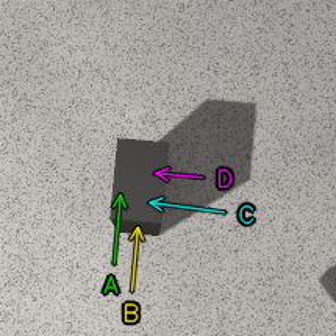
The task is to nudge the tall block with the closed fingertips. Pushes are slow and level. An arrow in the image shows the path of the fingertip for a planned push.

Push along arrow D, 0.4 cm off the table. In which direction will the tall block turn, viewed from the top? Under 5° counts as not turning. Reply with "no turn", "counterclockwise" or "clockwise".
counterclockwise

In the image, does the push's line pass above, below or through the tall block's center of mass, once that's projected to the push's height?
Above it

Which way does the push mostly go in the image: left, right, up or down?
left

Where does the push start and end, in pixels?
From (203, 177) to (156, 173)
